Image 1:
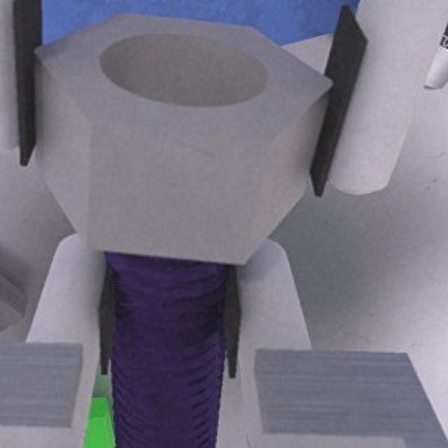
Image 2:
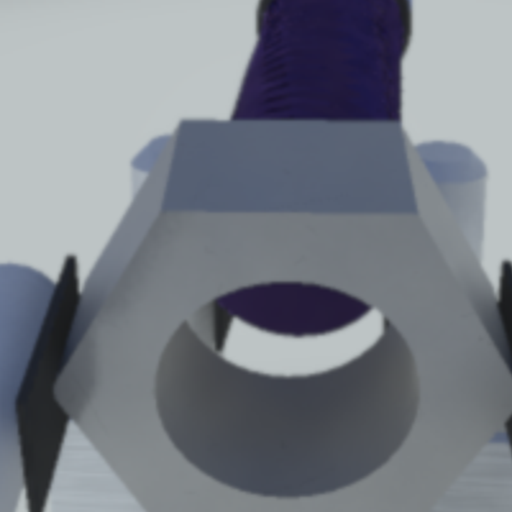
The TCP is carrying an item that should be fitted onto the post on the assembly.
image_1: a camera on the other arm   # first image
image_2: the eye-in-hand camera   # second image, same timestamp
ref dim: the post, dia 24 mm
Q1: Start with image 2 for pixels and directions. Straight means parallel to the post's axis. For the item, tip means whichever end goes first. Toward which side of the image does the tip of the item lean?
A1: Left
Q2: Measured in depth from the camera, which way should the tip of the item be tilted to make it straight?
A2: Toward the camera
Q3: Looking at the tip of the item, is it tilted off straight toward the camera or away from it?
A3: Away
